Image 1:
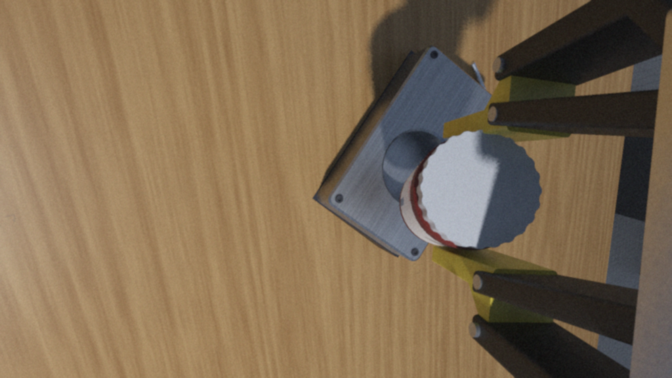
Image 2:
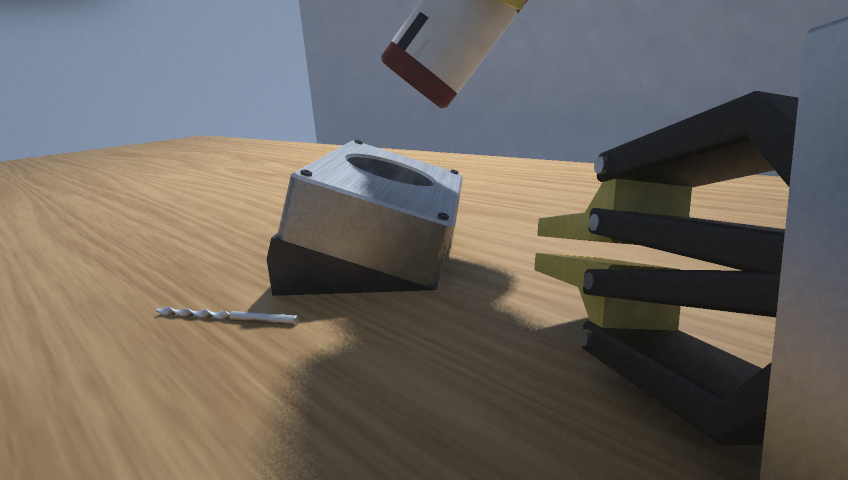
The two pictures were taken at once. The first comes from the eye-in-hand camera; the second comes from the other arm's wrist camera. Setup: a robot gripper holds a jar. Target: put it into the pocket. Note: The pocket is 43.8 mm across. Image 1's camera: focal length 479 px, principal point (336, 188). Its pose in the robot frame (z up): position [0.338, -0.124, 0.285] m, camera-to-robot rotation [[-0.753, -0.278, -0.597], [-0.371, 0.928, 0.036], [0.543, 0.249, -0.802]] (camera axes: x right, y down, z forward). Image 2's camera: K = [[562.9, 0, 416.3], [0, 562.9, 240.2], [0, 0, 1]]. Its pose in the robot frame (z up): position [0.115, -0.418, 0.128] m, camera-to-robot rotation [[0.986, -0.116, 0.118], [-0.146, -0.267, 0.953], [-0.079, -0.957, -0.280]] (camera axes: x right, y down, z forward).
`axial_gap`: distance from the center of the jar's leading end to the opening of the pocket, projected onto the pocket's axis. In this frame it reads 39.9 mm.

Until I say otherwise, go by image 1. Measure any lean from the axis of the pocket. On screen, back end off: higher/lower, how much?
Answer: Higher, 6°
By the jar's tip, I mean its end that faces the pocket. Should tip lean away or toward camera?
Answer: toward
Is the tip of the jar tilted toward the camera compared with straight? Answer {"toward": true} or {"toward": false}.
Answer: {"toward": false}
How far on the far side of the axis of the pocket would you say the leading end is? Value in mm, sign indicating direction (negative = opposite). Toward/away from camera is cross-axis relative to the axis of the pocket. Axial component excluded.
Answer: -6.1
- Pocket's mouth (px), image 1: (419, 168)
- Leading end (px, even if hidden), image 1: (440, 203)
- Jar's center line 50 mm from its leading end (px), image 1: (460, 196)
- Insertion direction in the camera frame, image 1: [-0.28, -0.05, 0.96]
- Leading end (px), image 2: (411, 85)
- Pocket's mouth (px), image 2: (391, 169)
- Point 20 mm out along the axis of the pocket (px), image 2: (402, 129)
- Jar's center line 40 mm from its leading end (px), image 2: (461, 17)
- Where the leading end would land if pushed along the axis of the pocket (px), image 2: (390, 161)
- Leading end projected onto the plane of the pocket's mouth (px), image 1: (406, 197)
